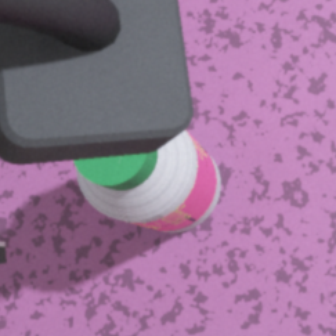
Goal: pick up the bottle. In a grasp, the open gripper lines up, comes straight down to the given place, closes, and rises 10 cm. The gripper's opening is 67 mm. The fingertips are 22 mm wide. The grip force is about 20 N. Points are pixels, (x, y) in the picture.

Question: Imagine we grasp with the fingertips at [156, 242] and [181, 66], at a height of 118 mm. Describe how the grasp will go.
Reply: It slips out as the fingers close.
